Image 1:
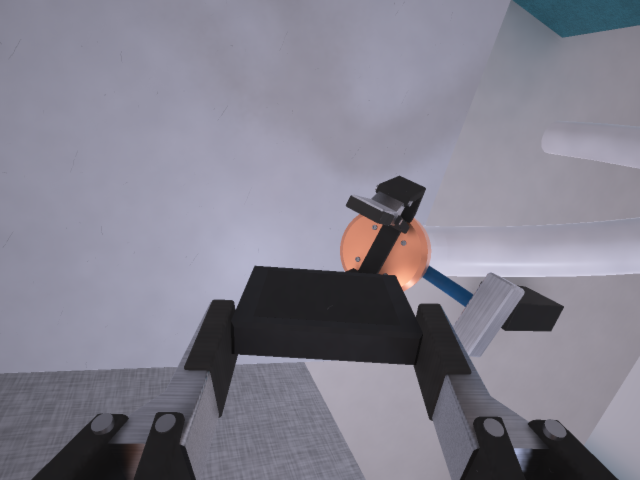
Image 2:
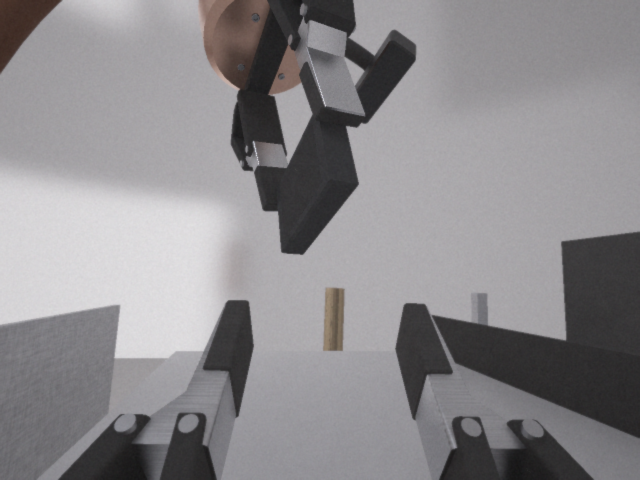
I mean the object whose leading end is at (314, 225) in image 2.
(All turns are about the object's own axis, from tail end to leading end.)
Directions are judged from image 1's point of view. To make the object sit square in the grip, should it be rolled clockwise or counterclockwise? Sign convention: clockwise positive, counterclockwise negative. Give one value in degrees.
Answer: -3.0

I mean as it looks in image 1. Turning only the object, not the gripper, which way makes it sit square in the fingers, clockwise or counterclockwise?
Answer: counterclockwise
